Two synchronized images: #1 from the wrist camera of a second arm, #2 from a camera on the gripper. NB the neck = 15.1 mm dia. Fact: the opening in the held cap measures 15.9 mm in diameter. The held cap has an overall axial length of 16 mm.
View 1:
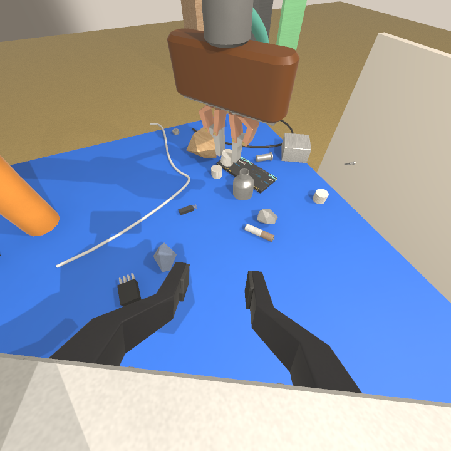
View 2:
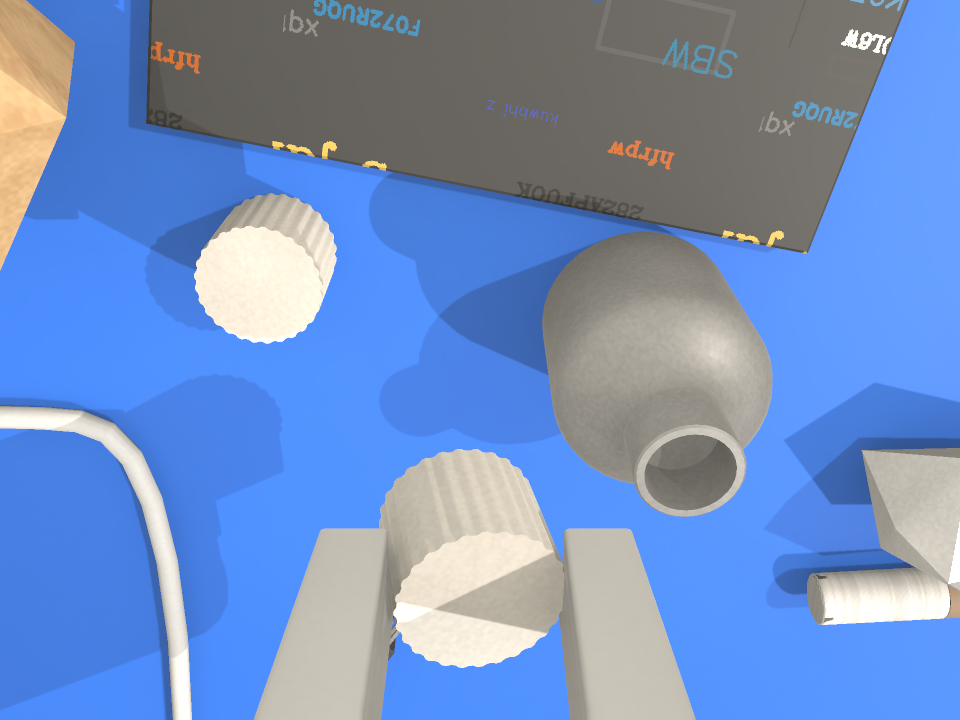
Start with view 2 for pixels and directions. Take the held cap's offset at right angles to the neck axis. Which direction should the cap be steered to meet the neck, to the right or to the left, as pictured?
It should be steered to the right.
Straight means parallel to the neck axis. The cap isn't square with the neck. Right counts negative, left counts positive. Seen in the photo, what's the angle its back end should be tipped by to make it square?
11°
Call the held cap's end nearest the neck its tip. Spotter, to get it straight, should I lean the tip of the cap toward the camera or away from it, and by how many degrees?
Away from the camera, 2°
